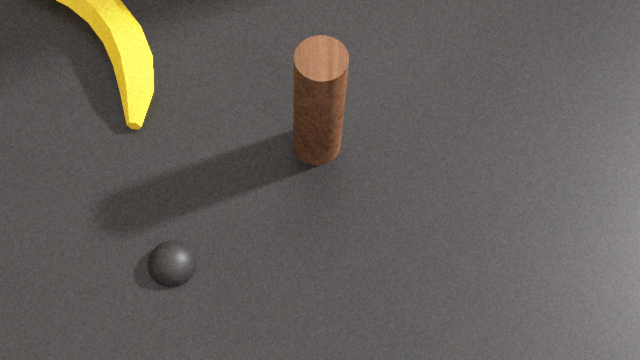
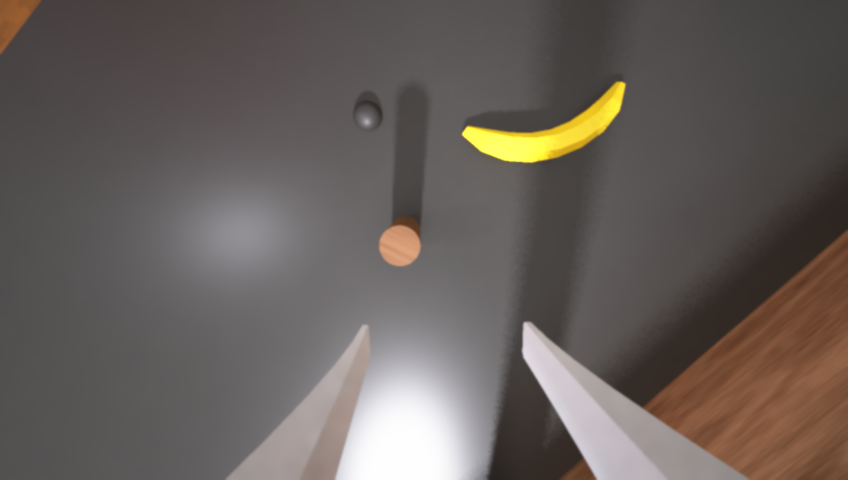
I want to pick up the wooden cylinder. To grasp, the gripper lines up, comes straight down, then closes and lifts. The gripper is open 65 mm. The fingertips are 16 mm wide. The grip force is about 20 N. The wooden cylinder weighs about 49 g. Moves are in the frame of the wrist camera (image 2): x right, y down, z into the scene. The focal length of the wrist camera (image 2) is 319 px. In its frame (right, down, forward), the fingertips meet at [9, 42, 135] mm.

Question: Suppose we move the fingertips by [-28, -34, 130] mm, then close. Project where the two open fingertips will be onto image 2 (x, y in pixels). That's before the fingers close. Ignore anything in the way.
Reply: [362, 251] and [441, 249]

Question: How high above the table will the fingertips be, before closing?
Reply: 86 mm

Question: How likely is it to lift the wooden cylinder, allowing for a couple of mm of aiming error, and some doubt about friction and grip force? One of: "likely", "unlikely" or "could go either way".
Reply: likely

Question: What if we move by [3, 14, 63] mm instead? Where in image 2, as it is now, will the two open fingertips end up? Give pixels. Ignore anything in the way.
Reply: [391, 330] and [496, 328]

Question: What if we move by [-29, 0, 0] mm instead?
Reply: [300, 341] and [454, 338]

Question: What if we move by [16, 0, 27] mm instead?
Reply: [409, 324] and [537, 321]

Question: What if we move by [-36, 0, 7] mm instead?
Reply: [292, 336] and [438, 333]

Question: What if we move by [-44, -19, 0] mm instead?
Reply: [265, 296] and [419, 293]

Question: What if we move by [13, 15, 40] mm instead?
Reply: [405, 345] and [524, 342]

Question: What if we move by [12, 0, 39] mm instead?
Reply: [403, 318] and [522, 316]

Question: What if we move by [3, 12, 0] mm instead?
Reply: [375, 369] and [529, 365]
